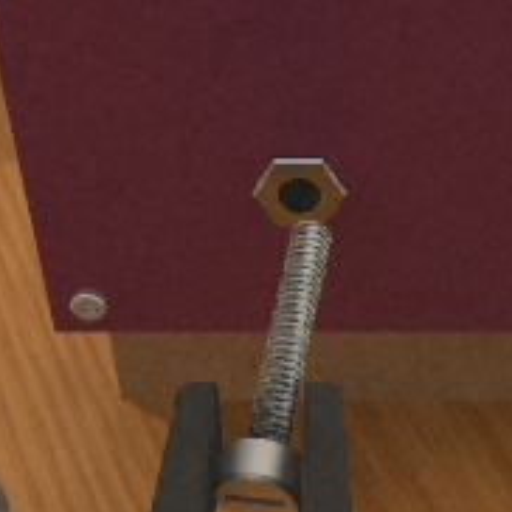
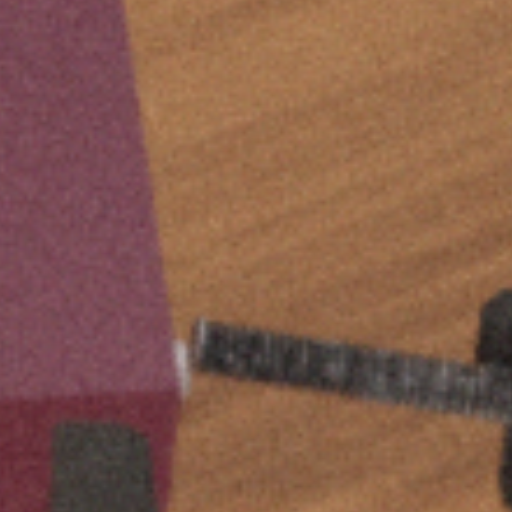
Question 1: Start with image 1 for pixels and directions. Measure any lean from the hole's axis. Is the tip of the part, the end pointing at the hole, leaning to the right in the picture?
Yes
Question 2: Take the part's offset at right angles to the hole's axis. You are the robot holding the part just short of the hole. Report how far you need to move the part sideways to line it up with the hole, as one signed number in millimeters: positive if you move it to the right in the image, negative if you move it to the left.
-1.7 mm
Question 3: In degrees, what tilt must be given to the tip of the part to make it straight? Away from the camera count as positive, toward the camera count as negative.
+10°
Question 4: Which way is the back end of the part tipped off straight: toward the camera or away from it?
The back end is tipped away from the camera.
